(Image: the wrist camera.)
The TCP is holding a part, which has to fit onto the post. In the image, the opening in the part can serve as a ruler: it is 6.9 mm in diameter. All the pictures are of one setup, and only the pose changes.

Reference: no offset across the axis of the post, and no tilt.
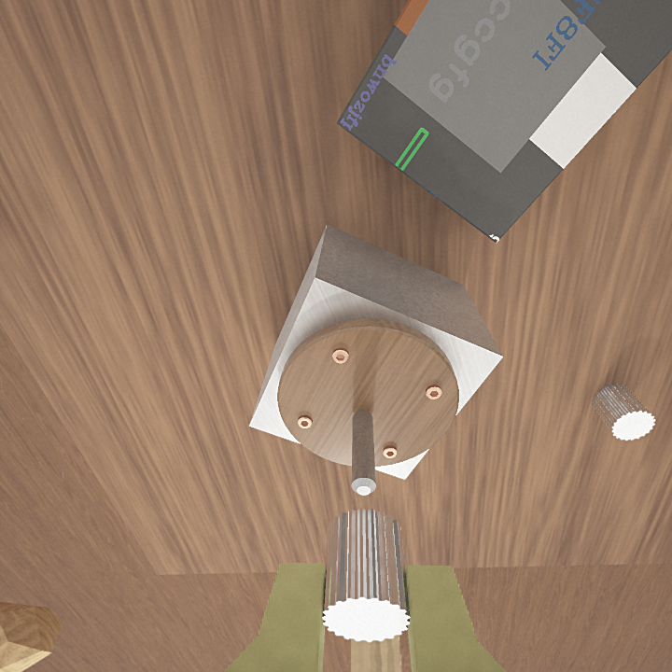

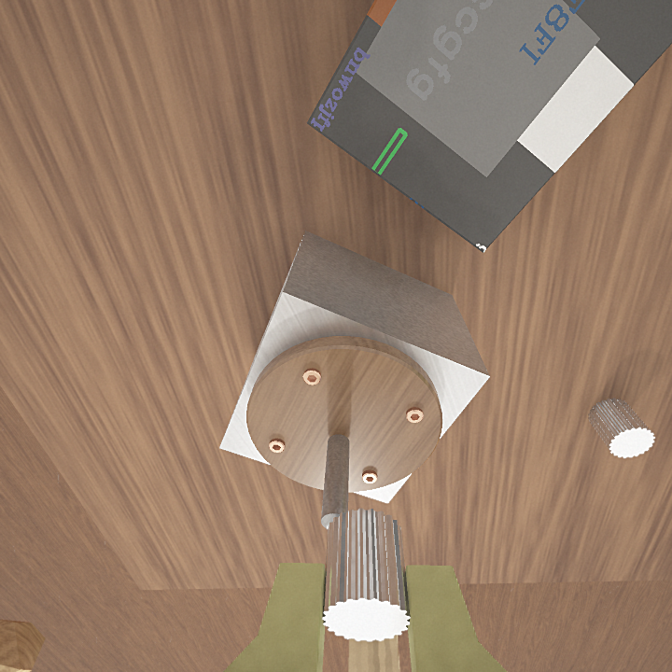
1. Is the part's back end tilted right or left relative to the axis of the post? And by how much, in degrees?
0°

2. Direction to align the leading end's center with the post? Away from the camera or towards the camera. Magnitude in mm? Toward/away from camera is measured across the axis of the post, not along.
0.6 mm towards

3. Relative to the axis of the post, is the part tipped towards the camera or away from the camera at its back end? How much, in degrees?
1° away
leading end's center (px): [364, 531]
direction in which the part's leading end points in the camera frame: [0.04, -0.53, 0.85]
